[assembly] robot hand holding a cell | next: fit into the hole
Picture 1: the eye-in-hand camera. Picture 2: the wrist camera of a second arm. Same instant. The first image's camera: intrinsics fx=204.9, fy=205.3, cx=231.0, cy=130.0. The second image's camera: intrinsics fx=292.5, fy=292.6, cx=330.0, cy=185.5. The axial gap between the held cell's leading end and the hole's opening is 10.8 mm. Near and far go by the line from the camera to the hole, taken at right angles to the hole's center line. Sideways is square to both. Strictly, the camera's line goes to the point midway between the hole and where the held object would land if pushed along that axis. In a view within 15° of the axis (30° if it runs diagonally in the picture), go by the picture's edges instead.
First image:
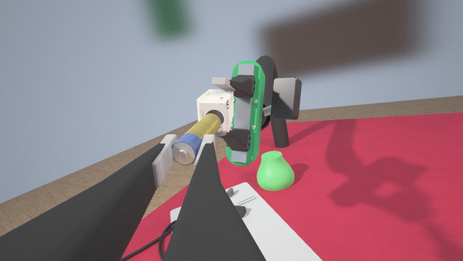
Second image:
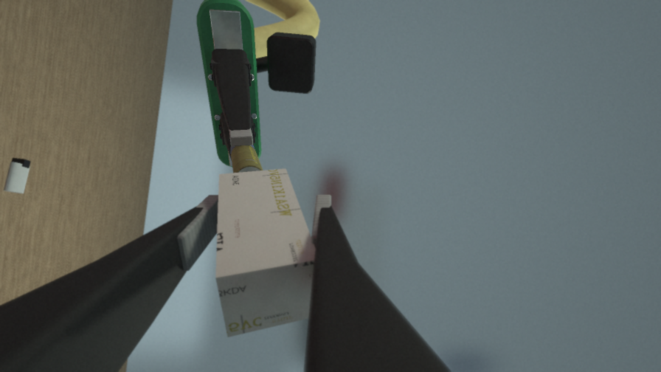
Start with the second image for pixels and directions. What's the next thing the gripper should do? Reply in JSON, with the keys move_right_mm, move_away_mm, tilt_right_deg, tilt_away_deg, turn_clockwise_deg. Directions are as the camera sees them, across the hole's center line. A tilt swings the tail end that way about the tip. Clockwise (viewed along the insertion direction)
{"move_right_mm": -0.6, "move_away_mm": -0.1, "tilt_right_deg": 2, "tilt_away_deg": -8, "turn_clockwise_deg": 0}
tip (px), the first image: (211, 122)
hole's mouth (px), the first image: (214, 119)
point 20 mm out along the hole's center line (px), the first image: (209, 127)
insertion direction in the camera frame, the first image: [0.08, -0.33, 0.94]
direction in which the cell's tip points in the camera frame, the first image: [0.21, -0.36, 0.91]
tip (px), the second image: (250, 179)
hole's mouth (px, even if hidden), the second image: (250, 191)
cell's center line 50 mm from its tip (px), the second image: (242, 150)
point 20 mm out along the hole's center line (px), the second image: (247, 170)
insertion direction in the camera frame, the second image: [0.29, 0.51, -0.81]
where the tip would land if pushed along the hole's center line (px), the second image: (251, 191)
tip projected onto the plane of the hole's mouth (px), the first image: (214, 118)
